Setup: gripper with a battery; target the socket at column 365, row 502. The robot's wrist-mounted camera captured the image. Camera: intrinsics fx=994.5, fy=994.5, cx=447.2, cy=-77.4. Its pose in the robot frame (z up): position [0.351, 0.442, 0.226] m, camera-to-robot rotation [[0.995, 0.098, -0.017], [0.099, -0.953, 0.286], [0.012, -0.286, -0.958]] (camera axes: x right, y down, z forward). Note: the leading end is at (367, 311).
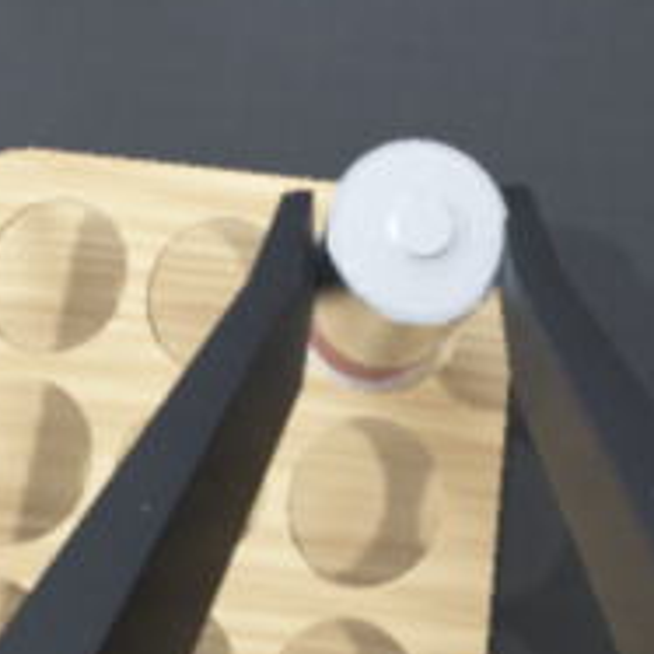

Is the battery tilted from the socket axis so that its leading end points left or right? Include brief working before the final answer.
Leading end at (367, 311)
50 mm back along its center line: (421, 227)
If it were straight, that would be at (342, 345)
The difference has a component of 75.4 px right
At about 7.36 px/mm, that's 75.4 / 7.36 = 10.2 mm
Its back end leans asin(10.2 / 50) = 12° that way, so its leading end points left
Answer: left
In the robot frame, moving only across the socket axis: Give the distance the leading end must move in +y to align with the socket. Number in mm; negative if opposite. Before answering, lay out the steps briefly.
Move right ≈ -0.4 mm, along [1.00, 0.10, 0.00]
Move down in the image ≈ 33.6 mm, along [0.10, -1.00, 0.00]
y: -0.4 × 0.1 + 33.6 × -1.0 = -33.6 mm
Answer: -33.6
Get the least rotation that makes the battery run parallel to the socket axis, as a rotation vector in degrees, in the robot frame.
[19, -10, 0]
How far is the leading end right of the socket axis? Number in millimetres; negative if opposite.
0.4
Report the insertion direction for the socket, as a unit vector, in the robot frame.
[0.00, 0.00, -1.00]
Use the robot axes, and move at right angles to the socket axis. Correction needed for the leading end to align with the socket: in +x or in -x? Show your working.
Move right ≈ -0.4 mm, along [1.00, 0.10, 0.00]
Move down in the image ≈ 33.6 mm, along [0.10, -1.00, 0.00]
x: -0.4 × 1.0 + 33.6 × 0.1 = 3.0 mm
Answer: +x
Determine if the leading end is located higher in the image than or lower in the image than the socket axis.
higher
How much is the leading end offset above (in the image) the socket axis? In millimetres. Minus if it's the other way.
33.6
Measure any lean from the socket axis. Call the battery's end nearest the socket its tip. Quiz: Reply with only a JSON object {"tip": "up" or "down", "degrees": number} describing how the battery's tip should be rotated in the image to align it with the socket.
{"tip": "up", "degrees": 17}
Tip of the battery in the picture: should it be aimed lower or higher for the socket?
higher
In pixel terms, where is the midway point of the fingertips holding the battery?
(407, 237)
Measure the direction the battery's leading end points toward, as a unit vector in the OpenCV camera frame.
[-0.22, 0.55, 0.81]
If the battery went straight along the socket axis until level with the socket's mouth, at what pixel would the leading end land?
(371, 306)
